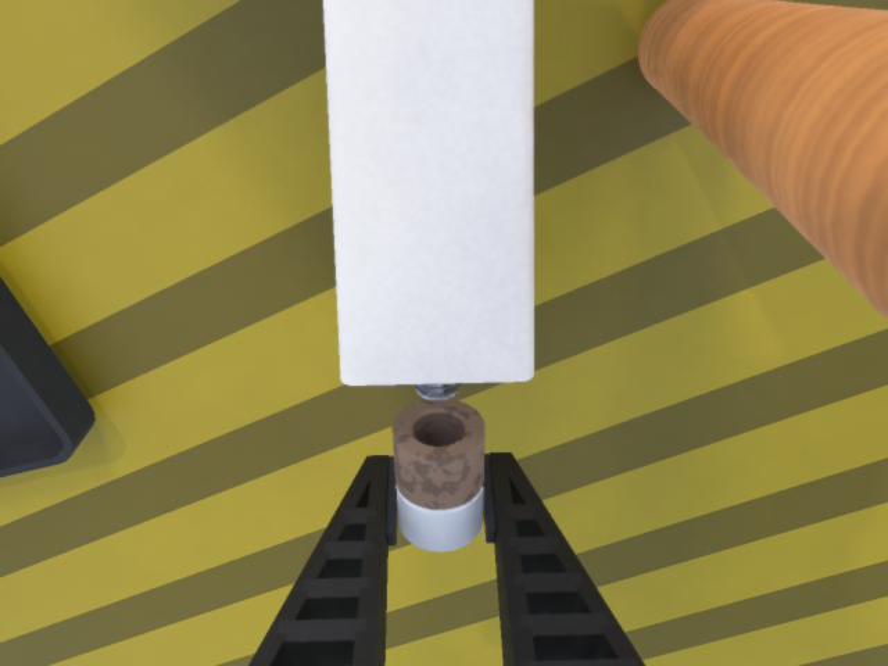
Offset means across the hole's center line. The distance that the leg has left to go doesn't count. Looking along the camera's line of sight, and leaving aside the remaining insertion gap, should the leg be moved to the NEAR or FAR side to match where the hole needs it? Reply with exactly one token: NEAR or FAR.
FAR
